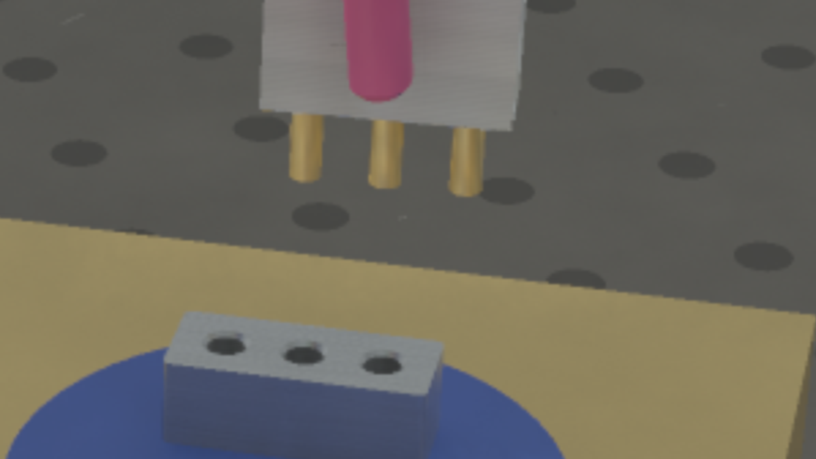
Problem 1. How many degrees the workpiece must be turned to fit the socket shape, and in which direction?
4.4° clockwise
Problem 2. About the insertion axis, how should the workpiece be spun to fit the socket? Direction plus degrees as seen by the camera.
CW 4.4°
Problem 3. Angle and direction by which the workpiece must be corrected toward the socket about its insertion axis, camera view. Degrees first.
4.4° clockwise
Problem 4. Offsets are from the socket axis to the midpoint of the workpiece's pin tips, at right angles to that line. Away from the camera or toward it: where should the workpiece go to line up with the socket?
Toward it
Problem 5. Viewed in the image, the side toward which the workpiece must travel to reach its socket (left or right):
Left
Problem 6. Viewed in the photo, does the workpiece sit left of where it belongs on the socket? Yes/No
No
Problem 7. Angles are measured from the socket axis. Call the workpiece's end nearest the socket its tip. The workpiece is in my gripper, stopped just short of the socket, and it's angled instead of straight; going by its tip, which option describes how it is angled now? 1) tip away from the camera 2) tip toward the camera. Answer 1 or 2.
2
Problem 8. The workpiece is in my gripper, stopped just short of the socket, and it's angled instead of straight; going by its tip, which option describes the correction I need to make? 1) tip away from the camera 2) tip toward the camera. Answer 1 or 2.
1
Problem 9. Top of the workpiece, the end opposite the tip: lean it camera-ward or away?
Camera-ward
